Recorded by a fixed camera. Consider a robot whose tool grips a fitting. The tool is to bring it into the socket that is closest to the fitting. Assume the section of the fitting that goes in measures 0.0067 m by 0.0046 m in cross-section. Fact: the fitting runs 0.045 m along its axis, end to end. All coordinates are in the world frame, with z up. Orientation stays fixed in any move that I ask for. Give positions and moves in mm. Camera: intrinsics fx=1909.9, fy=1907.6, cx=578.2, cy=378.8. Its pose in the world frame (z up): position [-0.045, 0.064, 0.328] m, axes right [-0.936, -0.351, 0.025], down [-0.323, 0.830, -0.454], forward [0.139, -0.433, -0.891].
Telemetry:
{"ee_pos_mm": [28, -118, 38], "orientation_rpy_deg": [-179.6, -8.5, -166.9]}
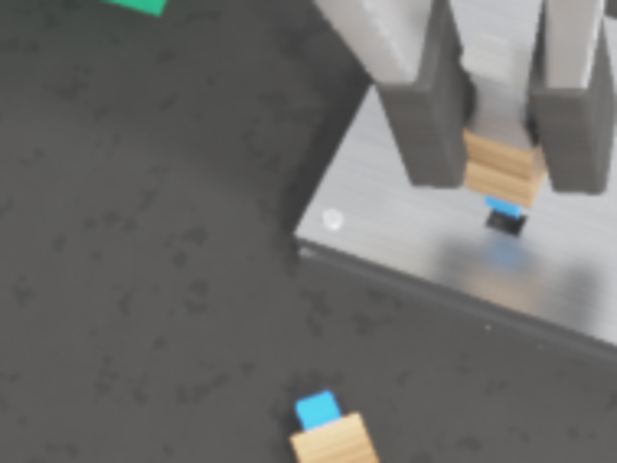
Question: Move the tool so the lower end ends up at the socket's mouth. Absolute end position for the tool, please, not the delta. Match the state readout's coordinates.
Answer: [28, -118, 31]
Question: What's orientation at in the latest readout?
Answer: [-179.6, -8.5, -166.9]
